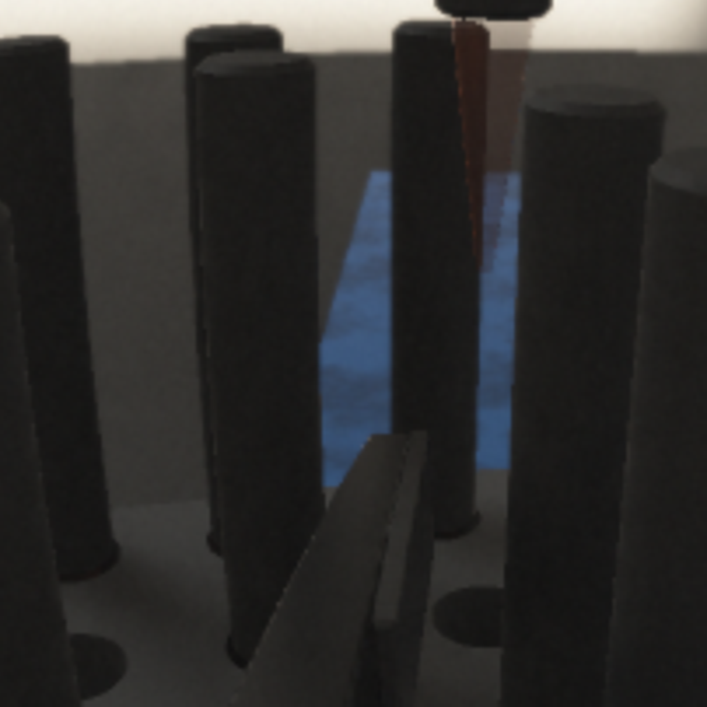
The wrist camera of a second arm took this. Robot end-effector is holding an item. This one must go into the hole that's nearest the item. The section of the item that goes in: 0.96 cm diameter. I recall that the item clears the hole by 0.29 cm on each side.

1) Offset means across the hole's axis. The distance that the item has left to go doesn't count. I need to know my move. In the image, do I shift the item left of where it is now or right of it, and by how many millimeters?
Right of it, 1.4 mm
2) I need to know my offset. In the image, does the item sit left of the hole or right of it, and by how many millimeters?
Left of it, 1.4 mm
